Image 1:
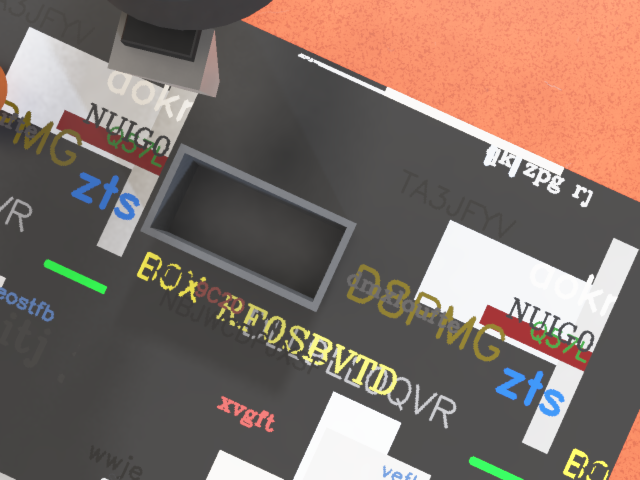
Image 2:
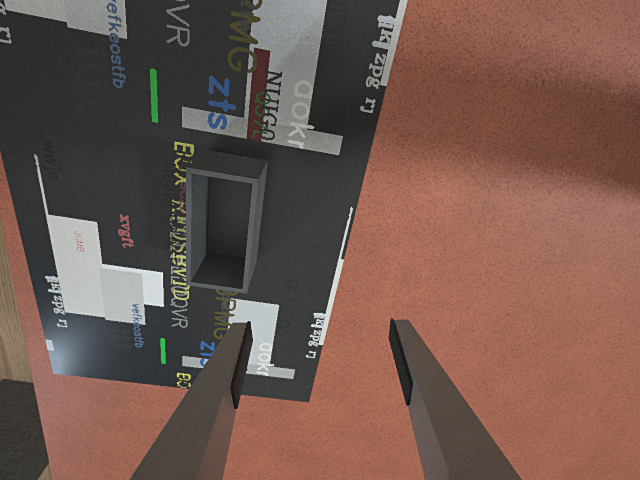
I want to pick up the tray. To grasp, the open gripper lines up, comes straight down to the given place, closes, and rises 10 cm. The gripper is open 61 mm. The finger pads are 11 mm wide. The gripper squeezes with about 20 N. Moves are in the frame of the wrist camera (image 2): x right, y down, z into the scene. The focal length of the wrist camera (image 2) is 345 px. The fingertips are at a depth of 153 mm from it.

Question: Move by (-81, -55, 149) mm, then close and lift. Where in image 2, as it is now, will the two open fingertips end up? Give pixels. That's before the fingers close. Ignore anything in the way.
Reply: (192, 223) and (262, 222)

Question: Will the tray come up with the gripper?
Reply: Yes

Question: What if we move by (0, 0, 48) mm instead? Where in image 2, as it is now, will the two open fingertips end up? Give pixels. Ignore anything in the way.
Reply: (268, 309) and (372, 307)

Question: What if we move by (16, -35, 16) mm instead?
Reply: (290, 250) and (414, 248)
